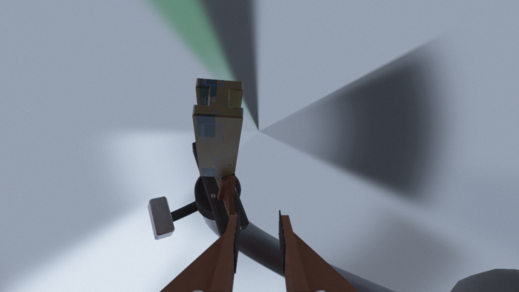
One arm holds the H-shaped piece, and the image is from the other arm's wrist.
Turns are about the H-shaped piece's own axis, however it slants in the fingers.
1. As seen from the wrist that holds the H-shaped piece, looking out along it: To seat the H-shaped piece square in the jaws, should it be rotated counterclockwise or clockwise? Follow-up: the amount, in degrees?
Clockwise, 21°

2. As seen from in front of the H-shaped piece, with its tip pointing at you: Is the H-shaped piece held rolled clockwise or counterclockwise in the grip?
Clockwise
